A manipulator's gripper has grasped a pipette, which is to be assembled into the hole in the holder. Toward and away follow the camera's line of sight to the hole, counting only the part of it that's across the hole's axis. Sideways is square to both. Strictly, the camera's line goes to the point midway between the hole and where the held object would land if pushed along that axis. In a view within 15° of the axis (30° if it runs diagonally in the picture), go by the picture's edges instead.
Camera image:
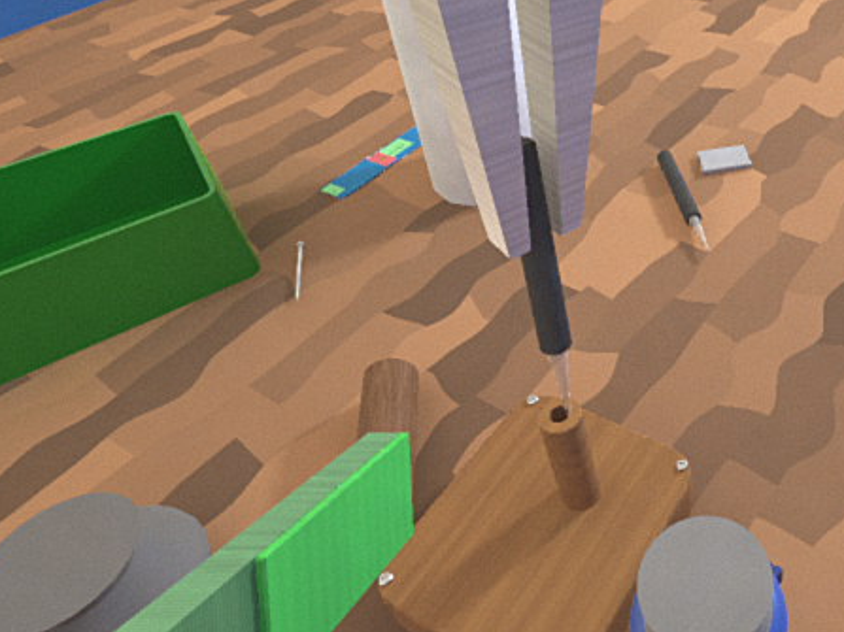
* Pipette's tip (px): [569, 415]
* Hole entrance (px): [559, 414]
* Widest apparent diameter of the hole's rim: 21 px
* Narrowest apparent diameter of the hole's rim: 16 px
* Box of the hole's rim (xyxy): [549, 405, 569, 422]
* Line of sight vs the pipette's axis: 50 degrees
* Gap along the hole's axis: 6 mm
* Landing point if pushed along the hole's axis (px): [572, 427]
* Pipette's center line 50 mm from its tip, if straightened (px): [538, 298]
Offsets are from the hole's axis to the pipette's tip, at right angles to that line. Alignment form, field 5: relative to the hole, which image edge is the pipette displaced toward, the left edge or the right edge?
Right edge
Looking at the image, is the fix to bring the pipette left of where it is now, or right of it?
The fix is to bring it left.
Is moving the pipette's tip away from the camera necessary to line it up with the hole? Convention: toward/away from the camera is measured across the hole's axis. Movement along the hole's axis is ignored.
Yes
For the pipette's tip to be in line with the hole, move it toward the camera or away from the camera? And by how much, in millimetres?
Away, 6 mm
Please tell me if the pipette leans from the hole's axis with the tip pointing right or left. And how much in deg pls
Left, 3 degrees
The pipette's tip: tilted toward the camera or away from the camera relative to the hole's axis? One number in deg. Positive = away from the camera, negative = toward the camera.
-12
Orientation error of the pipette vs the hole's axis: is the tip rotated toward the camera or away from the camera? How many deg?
Toward, 12 degrees
